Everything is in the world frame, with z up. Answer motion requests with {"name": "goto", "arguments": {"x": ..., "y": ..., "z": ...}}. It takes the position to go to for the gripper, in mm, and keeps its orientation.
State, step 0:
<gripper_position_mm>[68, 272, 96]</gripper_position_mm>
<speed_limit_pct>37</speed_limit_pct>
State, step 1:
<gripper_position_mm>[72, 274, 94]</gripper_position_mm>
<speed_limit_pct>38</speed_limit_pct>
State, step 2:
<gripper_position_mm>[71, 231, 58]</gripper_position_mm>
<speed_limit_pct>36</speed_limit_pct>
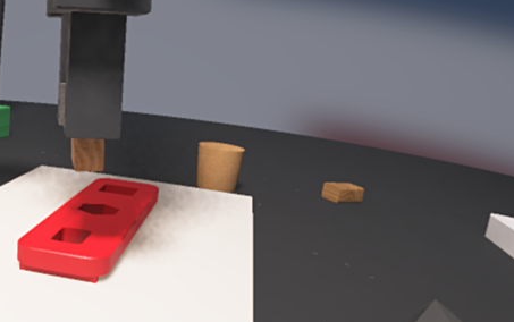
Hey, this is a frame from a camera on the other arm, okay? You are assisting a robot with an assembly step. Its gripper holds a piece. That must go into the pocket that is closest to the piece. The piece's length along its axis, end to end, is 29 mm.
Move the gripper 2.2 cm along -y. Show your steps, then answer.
Now at [71, 231, 58]
Move by [0, -22, 0]
x: 71 + 0 = 71
y: 231 - 22 = 209
z: 58 + 0 = 58
Answer: {"name": "goto", "arguments": {"x": 71, "y": 209, "z": 58}}
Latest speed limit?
36%
